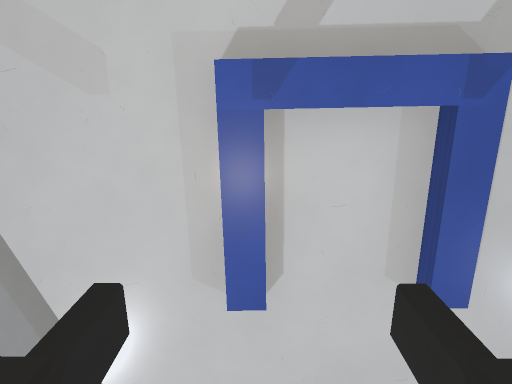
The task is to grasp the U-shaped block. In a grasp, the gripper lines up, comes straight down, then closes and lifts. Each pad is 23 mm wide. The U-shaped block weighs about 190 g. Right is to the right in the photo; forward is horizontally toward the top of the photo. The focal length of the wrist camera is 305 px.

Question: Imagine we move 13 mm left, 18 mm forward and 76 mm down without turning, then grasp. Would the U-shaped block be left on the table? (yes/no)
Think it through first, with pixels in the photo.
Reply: Open fingertips: (155, 201) and (319, 201)
Their height above the table: 23 mm
Way in: clear.
Between the pads: nothing. They close 4 mm short of it.
Answer: yes

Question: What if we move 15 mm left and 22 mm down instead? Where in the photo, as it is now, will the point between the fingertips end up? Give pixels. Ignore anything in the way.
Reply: (226, 276)

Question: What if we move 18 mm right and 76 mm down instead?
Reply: (288, 229)

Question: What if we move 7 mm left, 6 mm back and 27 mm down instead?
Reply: (244, 282)
